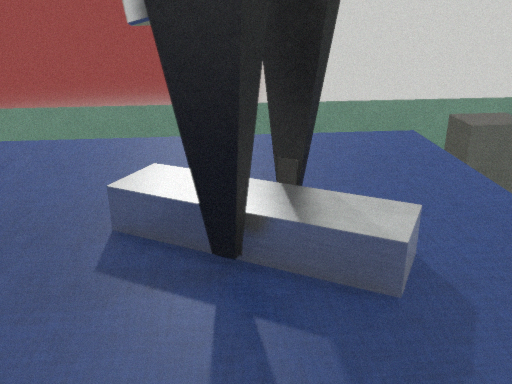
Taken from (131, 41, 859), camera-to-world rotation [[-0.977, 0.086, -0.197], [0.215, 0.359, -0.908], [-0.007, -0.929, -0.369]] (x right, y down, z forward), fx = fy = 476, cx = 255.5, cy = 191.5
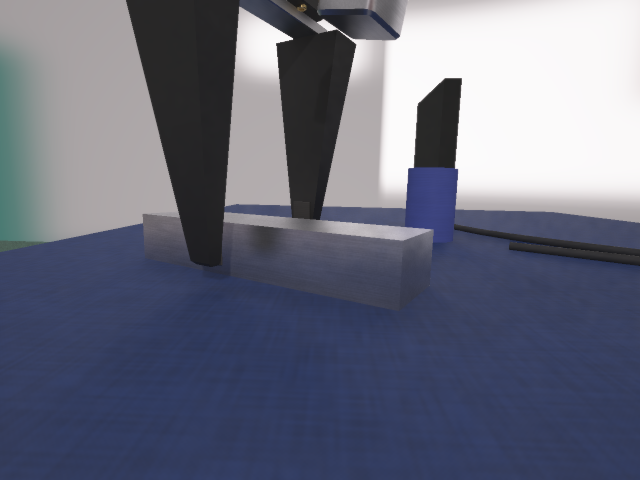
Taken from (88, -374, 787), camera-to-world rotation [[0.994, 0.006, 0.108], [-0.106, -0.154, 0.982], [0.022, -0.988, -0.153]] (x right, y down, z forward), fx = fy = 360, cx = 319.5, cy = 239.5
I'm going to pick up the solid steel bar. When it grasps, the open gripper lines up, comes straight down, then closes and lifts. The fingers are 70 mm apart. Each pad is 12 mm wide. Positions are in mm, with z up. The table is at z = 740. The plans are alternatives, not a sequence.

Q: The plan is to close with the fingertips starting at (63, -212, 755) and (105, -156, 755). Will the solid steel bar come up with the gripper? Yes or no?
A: Yes

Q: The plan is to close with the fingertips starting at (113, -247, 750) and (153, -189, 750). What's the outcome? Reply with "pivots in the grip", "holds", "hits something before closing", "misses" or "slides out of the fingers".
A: pivots in the grip

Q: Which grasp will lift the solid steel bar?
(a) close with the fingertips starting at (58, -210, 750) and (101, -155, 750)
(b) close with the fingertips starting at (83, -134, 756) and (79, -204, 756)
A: (a)
